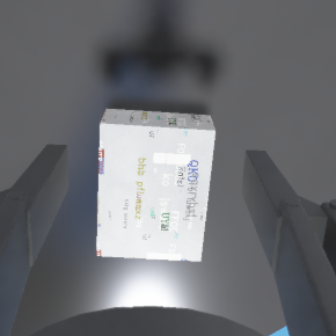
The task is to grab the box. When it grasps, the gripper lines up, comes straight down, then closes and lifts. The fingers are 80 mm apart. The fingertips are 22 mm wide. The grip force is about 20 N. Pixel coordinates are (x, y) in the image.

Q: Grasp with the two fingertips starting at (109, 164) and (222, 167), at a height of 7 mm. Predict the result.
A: A finger hits the box on the way in.
